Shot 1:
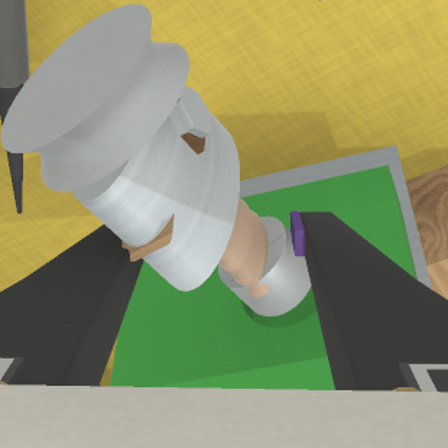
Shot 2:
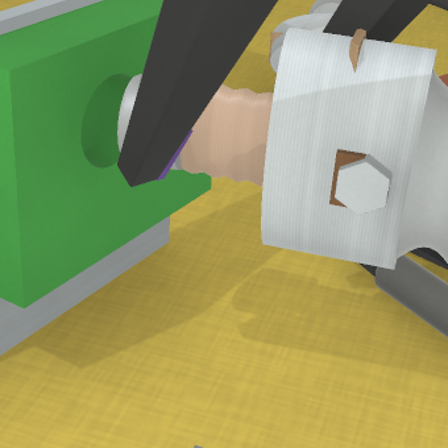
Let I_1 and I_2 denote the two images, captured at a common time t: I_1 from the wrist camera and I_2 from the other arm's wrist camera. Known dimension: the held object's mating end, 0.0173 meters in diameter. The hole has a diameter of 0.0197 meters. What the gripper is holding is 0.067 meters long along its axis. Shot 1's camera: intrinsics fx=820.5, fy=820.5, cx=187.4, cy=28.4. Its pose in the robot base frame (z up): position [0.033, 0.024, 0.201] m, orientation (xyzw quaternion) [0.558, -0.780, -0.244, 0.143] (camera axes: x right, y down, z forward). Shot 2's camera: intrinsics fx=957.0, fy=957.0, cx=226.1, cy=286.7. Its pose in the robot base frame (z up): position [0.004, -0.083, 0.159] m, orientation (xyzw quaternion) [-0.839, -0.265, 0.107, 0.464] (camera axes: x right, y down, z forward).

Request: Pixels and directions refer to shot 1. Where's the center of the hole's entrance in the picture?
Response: (283, 289)
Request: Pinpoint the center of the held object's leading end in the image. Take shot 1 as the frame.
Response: (282, 281)
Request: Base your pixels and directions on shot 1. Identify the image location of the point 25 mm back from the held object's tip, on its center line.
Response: (212, 212)
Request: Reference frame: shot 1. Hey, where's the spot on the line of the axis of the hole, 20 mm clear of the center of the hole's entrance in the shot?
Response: (257, 227)
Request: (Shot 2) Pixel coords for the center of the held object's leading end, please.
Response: (132, 117)
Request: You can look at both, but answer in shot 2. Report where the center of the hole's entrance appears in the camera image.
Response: (112, 121)
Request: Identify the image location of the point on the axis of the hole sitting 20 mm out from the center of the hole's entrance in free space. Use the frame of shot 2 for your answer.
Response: (193, 149)
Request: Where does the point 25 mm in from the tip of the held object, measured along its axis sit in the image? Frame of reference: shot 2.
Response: (254, 138)
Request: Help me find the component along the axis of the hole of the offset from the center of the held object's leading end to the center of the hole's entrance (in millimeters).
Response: 6.0
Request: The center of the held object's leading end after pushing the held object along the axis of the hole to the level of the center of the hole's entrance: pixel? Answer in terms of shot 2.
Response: (108, 109)
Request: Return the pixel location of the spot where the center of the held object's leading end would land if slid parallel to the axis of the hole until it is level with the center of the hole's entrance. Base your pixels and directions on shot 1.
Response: (289, 299)
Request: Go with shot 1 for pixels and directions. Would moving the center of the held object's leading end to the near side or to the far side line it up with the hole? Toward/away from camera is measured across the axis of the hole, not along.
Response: Far side
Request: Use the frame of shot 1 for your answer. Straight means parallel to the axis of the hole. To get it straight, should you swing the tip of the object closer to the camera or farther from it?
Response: farther
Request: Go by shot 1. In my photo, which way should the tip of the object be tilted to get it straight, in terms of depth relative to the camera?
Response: Away from the camera
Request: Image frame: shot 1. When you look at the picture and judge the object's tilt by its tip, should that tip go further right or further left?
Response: The tip should go further left.
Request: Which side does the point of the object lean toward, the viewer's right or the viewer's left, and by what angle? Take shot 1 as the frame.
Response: The viewer's right, 17°
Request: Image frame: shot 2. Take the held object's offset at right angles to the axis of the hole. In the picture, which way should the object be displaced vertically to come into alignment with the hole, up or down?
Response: Down
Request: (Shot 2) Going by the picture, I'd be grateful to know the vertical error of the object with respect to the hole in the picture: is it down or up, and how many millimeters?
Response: Up, 2.1 mm
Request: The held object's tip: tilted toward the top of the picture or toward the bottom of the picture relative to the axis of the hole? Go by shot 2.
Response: Down
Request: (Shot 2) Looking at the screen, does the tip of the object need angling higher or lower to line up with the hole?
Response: Higher
